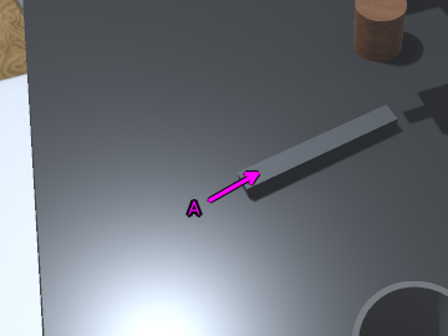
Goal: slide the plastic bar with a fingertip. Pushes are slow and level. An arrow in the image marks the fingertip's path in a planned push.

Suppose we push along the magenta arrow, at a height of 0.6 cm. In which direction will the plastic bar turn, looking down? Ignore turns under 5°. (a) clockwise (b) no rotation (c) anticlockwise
b
